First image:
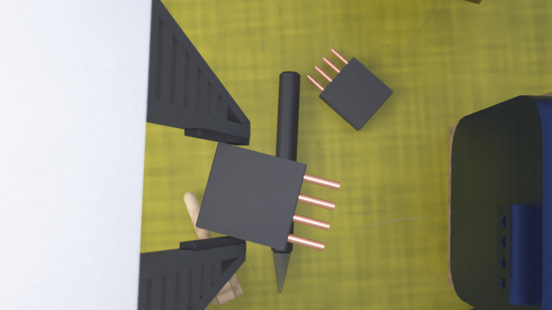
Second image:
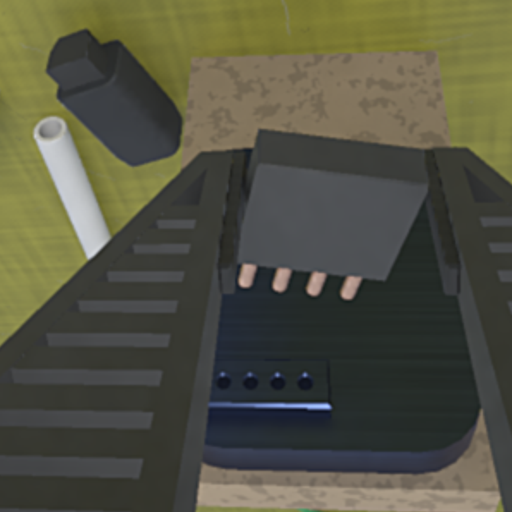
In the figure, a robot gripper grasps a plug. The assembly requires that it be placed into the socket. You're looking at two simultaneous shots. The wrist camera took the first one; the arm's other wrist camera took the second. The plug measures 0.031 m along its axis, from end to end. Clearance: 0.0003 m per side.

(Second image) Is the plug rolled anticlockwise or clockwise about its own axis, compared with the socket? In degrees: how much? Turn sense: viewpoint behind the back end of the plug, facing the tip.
0°
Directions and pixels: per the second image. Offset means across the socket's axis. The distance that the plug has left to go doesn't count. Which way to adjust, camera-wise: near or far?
Far.
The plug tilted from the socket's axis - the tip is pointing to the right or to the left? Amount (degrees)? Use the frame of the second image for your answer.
left, 13°
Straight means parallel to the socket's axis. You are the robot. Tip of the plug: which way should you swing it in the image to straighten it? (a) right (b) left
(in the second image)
a
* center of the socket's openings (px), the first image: (503, 252)
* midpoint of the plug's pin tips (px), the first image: (331, 216)
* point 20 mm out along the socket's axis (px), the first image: (424, 249)
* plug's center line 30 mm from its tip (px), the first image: (213, 185)
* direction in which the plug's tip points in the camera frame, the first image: [0.97, 0.25, -0.05]
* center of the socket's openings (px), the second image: (264, 381)
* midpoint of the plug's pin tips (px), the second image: (296, 287)
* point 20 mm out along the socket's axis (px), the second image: (256, 332)
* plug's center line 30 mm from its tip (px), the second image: (340, 161)
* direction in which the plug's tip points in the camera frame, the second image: [-0.12, 0.71, 0.69]
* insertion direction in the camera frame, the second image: [0.11, 0.69, 0.72]
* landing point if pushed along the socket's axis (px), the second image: (306, 405)
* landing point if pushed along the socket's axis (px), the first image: (510, 222)
